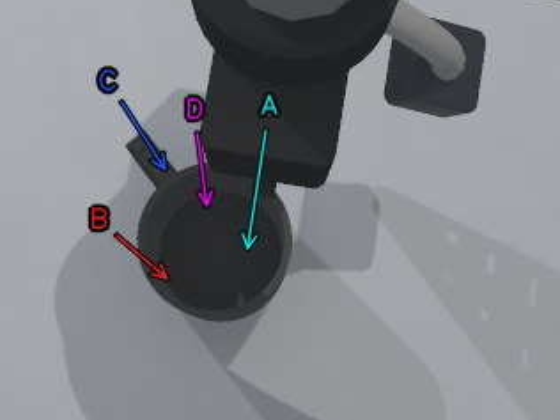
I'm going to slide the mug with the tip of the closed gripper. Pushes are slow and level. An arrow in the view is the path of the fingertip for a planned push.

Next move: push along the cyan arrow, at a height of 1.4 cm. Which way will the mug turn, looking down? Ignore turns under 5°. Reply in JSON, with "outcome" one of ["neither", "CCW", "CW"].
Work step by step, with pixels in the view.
The push goes from [265, 129] to [247, 248].
In the view, it goes mostly down.
The center of mass is at [210, 237]. Projected to the push's height, it's at [212, 242].
The push's line passes right of the center of mass.
Pushing down, right of the center of mass, turns it clockwise.
Answer: {"outcome": "CW"}
